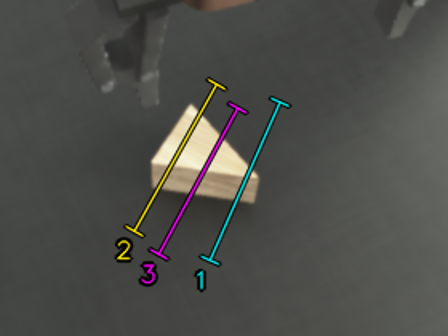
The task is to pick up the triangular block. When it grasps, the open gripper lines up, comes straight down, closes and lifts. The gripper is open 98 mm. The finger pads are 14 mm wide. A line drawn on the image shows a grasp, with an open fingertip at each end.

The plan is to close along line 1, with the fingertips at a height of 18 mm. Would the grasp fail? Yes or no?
No
